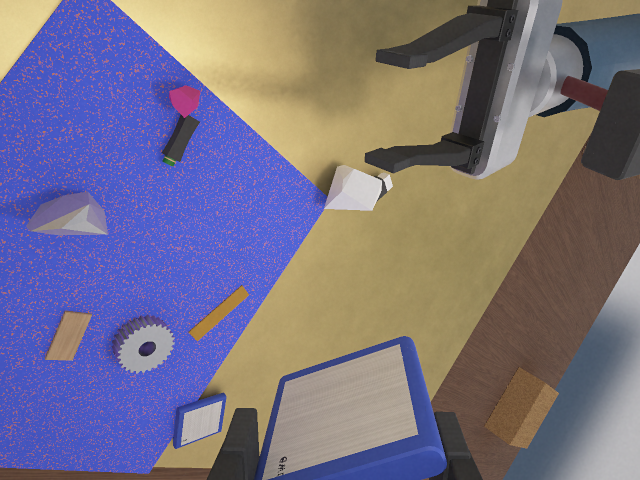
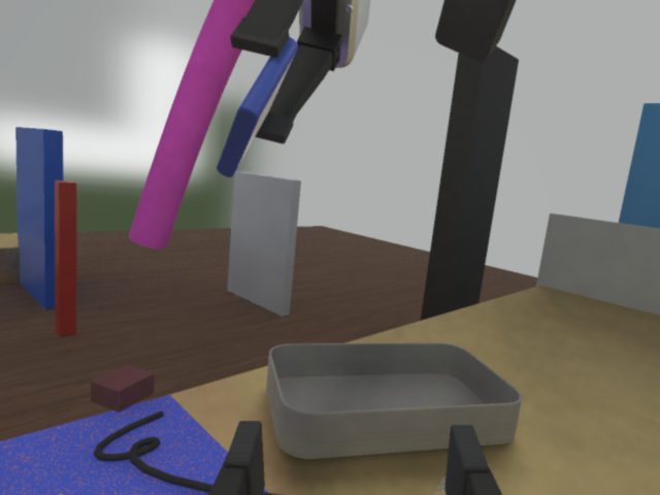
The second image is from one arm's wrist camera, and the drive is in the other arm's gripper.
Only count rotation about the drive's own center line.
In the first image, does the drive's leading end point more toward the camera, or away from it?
away
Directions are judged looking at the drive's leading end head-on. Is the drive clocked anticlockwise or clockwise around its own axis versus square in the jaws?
clockwise
